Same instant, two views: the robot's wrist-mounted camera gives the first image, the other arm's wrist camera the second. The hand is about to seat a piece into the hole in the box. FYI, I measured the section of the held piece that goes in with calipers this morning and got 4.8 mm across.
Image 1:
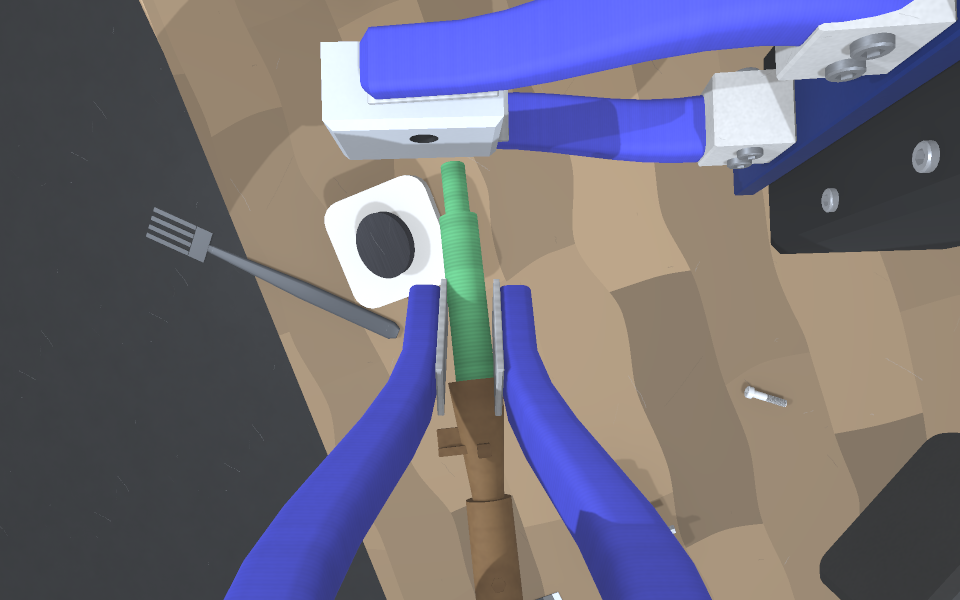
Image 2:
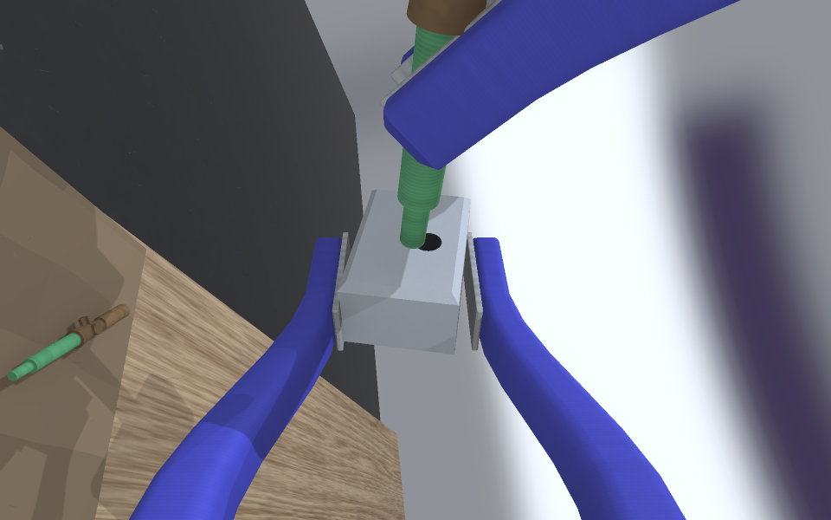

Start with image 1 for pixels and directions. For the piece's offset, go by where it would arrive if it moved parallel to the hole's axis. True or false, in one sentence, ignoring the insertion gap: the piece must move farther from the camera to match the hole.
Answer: False, it must not move farther from the camera.
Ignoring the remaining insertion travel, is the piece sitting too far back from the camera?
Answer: Yes.
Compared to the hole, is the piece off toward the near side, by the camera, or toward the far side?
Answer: Toward the far side, 2 mm.
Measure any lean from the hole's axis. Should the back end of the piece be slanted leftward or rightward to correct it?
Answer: It should be slanted leftward.
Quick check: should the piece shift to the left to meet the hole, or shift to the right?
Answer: It should shift to the left.
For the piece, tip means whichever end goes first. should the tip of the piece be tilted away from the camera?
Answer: no
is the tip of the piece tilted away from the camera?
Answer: yes
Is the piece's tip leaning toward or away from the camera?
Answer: It's leaning away from the camera.
